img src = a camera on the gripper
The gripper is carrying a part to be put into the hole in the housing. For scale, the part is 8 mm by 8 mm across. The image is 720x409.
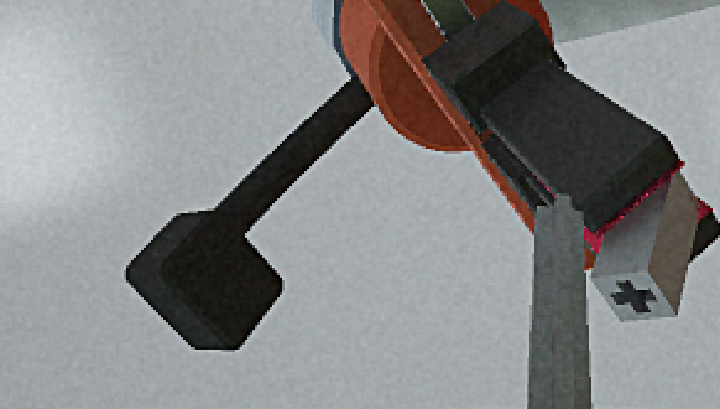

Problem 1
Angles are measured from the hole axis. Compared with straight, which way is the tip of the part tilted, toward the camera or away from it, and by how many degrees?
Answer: Away from the camera, 19°
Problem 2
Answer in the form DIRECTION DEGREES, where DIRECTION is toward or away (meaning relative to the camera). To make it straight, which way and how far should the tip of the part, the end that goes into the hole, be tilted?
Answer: toward 19
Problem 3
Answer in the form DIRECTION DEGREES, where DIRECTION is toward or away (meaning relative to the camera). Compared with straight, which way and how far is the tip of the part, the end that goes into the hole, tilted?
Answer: away 19
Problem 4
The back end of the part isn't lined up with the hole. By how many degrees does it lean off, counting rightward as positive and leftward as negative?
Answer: +14°
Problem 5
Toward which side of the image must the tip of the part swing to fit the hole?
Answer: Right
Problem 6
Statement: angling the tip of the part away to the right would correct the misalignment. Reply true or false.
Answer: true
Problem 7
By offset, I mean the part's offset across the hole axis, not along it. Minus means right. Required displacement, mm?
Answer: -17.0 mm
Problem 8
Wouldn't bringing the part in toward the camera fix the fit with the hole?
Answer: No
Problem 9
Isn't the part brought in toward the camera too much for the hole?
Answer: Yes
